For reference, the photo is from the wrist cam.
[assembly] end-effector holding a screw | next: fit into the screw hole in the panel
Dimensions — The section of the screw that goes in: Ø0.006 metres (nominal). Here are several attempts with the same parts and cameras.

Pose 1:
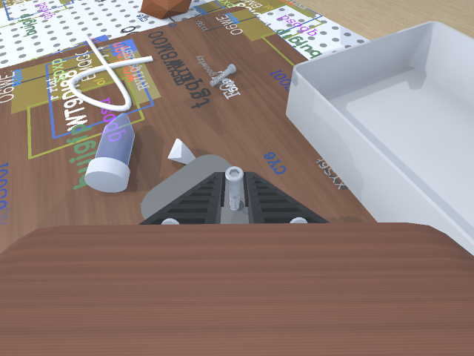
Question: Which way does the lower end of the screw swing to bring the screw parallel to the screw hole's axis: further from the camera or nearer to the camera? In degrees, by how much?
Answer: 0.3 degrees nearer
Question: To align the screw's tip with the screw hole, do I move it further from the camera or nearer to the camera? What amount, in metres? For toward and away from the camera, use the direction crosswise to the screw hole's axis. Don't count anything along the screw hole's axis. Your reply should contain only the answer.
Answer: 0.0044 m further
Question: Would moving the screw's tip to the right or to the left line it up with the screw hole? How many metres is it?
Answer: 0.0030 m right
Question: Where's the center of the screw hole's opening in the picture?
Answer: [239, 204]
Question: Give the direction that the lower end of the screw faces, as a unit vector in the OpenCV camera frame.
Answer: [0.00, 0.55, 0.83]
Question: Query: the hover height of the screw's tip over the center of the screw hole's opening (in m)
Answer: 0.0061

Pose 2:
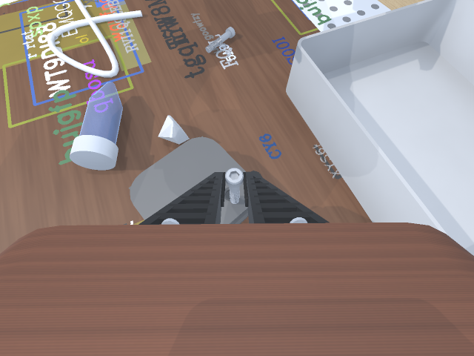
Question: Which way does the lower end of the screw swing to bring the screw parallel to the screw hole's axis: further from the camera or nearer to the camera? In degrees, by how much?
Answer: 0.1 degrees further
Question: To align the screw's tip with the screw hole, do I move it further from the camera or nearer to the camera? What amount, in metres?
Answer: 0.0042 m further
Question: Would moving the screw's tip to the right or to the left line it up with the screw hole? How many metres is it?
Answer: 0.0024 m left
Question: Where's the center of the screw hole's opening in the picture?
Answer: [230, 193]
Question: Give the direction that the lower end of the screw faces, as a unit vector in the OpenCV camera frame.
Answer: [0.00, 0.41, 0.91]
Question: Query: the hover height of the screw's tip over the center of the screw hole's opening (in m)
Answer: 0.0002

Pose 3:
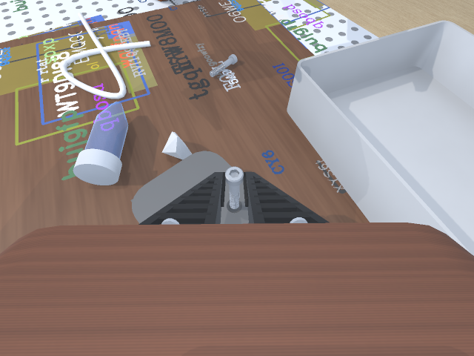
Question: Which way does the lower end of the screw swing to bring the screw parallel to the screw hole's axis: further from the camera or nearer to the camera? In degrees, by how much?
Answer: 0.2 degrees further
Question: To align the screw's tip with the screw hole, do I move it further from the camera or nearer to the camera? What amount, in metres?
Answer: 0.0000 m
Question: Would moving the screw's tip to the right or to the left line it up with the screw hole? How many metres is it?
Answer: 0.0000 m
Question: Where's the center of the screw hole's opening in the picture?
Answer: [234, 205]
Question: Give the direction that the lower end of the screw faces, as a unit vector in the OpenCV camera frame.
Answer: [-0.01, 0.52, 0.85]
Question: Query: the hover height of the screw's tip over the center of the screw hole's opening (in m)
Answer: 0.0010

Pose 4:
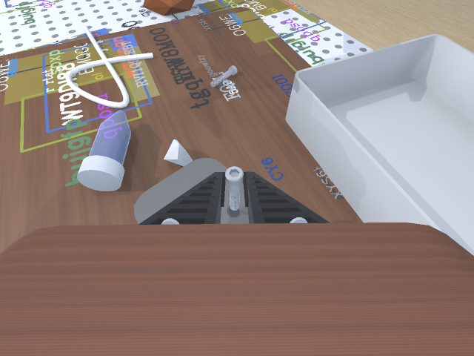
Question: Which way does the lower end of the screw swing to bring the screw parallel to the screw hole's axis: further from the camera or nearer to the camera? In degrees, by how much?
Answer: 0.0 degrees
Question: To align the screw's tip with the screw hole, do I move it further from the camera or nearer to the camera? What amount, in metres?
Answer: 0.0000 m
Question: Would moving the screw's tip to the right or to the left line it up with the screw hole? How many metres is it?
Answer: 0.0000 m
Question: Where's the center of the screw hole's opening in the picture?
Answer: [234, 210]
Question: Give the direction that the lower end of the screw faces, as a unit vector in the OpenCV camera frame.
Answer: [0.00, 0.55, 0.83]
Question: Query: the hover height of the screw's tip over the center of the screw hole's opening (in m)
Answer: 0.0060
